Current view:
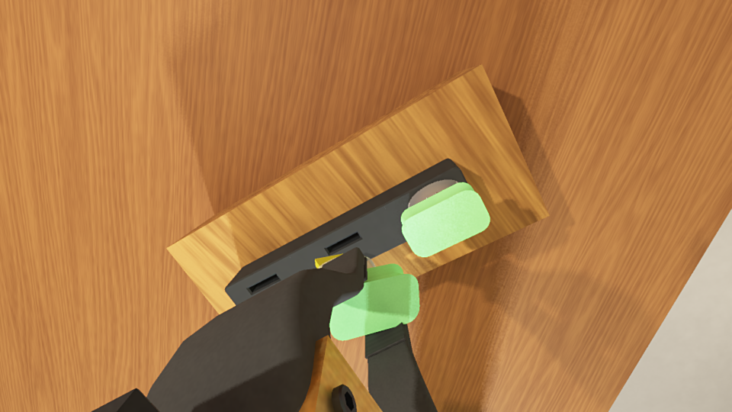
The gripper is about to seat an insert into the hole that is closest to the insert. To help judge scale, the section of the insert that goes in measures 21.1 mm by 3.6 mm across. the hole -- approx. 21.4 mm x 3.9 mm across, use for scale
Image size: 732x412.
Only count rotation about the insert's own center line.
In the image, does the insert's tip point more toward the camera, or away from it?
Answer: Away
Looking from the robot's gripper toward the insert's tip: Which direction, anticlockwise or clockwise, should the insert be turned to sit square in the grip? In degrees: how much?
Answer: Anticlockwise, 26°
